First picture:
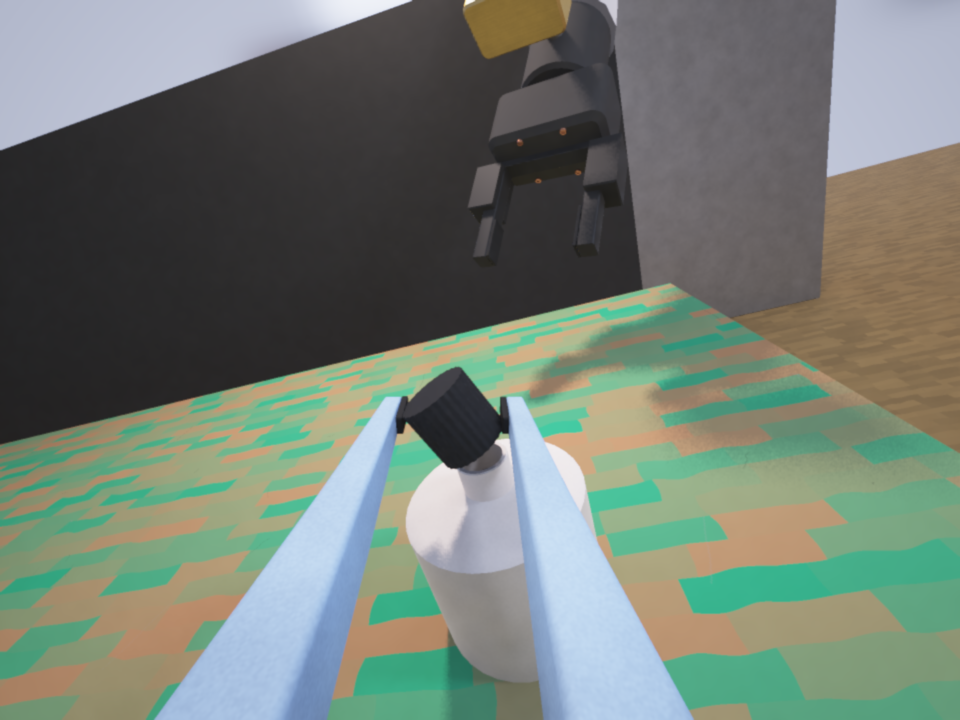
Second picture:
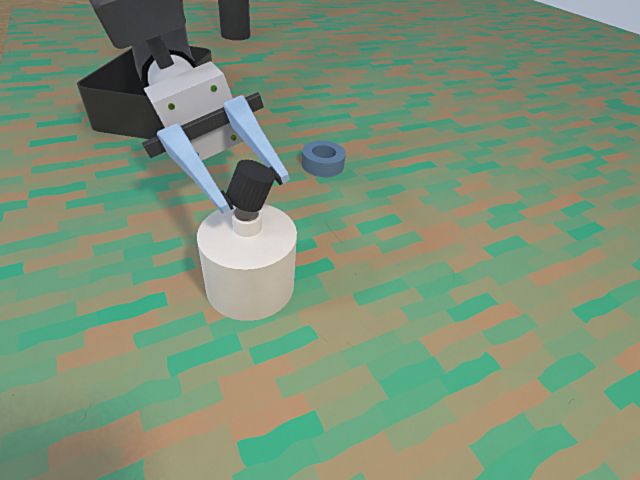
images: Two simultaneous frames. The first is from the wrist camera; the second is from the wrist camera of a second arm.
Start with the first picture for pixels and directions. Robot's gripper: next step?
Tilt the gripped lid's top 21° right and 7° towards the camera, pivoting on its lower end. Move the gripped lid 0.7 mm right and 3.3 mm away from the camera. Then guide it straight on.
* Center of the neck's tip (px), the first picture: [481, 456]
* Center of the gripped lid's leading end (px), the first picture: [474, 441]
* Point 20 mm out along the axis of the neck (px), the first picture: [465, 408]
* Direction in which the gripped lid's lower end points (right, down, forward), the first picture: [0.60, 0.76, 0.26]
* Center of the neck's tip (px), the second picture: [246, 213]
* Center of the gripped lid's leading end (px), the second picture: [244, 200]
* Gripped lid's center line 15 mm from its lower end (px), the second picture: [252, 181]
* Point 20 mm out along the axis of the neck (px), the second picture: [245, 188]
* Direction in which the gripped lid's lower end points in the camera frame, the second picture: [-0.43, 0.75, 0.50]
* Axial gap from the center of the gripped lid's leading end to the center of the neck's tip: 8.7 mm
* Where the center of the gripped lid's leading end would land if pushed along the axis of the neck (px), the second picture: [245, 210]
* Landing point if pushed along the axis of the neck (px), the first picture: [480, 462]
